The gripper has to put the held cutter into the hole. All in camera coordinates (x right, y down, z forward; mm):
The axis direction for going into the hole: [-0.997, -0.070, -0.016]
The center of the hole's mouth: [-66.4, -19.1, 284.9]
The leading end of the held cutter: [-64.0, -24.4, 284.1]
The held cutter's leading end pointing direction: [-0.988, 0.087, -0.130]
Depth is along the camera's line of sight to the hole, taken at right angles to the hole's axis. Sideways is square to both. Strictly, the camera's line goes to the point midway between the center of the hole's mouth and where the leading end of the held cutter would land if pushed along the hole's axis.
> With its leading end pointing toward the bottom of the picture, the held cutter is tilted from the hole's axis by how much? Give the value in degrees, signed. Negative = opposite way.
+9
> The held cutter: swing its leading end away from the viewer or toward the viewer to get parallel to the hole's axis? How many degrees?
7 degrees away
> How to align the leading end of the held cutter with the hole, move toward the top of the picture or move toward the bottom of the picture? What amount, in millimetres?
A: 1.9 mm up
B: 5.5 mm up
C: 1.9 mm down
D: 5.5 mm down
D
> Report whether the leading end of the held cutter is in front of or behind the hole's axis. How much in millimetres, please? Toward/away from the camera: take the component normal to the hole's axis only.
0.5 mm in front
